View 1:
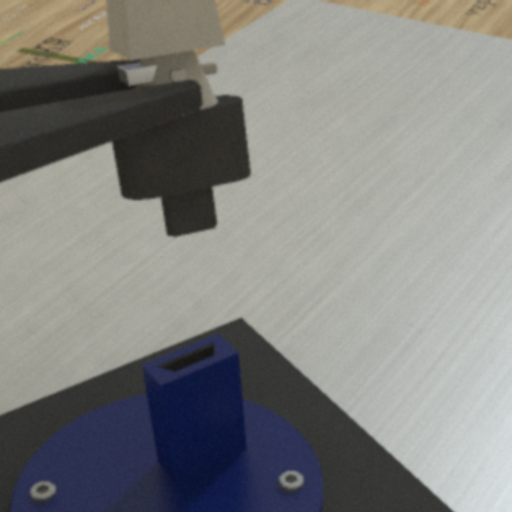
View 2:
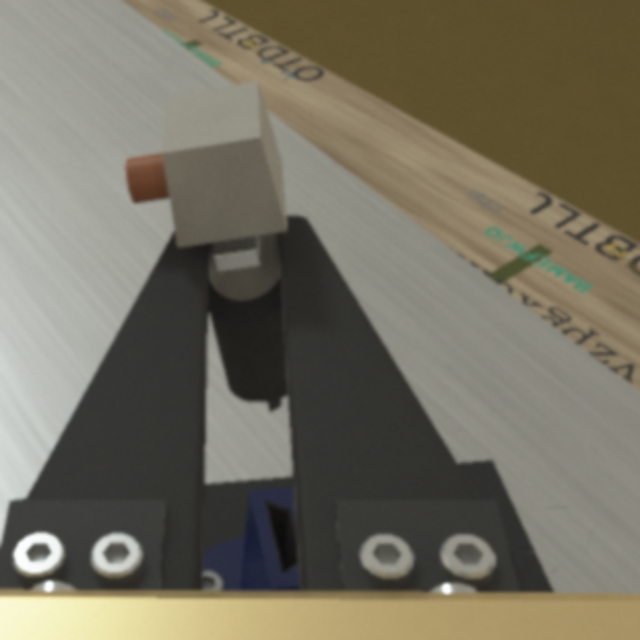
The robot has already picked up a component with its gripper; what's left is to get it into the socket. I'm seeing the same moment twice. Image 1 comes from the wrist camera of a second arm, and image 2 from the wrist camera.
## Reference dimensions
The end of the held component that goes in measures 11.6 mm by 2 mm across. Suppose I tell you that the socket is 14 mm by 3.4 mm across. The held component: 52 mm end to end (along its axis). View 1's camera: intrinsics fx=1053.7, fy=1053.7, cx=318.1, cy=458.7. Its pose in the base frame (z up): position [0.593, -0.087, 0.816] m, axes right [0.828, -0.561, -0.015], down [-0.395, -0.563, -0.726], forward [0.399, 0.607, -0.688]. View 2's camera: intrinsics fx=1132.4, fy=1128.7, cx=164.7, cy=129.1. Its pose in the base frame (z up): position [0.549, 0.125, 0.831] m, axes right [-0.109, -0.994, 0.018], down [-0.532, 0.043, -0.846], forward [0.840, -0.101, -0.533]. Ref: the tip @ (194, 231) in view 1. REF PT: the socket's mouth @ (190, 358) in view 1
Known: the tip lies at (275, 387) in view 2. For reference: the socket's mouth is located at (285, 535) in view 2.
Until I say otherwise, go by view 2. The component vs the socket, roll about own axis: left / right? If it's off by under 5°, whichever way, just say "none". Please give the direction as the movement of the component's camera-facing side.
Left
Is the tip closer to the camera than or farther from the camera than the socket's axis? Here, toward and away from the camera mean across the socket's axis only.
Farther
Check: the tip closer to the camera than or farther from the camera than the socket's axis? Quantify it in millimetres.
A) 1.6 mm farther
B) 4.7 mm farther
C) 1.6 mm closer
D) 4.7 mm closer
B
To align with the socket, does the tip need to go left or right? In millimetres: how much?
4.2 mm right
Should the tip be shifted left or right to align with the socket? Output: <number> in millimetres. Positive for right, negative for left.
4.2
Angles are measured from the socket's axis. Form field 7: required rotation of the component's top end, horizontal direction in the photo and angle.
Right, 14°
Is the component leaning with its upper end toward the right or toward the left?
Its upper end is leaning toward the left.
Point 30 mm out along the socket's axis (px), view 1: (176, 244)
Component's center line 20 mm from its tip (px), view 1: (179, 136)
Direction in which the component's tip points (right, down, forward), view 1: [0.08, 0.86, 0.50]
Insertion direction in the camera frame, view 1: [0.01, 0.73, 0.69]
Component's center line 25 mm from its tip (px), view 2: (246, 266)
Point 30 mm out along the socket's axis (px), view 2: (299, 411)
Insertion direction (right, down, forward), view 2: [-0.02, 0.85, 0.53]
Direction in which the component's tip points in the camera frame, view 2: [0.22, 0.85, 0.48]
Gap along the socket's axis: 29.6 mm
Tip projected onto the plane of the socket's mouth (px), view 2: (263, 509)
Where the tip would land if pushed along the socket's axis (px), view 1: (206, 343)
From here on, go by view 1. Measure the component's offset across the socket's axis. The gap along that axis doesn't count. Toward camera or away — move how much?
5.0 mm toward the camera.
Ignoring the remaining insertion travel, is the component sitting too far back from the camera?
Yes.
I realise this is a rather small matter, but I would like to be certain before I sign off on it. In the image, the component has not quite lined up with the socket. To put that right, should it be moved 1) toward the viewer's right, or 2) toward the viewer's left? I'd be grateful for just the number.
2
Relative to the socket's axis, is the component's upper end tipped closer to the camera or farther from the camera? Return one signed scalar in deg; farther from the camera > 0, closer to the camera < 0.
14
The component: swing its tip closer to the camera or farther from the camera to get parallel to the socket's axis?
Farther
